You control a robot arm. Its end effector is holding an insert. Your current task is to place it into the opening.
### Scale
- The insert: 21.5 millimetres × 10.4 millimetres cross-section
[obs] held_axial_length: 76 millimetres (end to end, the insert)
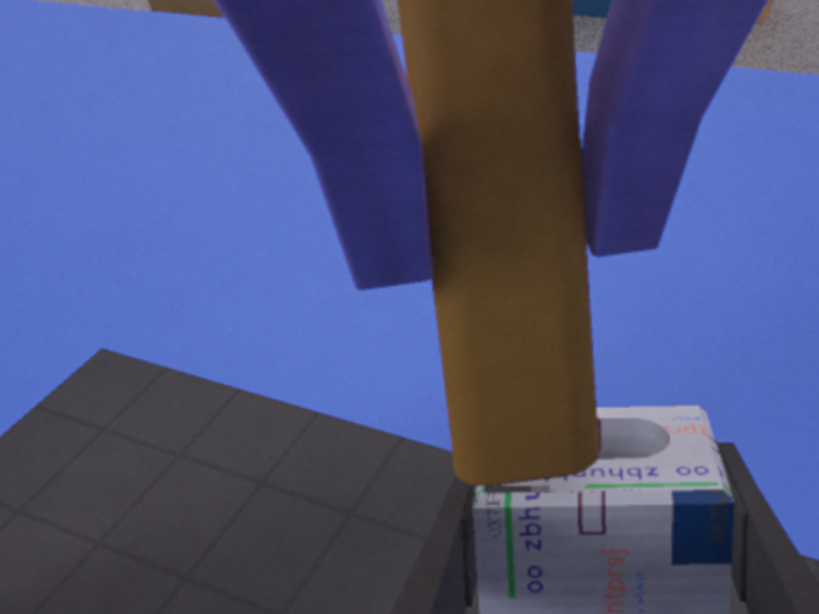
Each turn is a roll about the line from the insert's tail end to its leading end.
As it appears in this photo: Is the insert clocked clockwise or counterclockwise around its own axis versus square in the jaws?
clockwise

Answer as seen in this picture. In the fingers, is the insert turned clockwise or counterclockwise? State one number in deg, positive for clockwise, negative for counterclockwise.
7

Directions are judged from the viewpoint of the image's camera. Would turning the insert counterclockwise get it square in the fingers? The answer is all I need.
yes
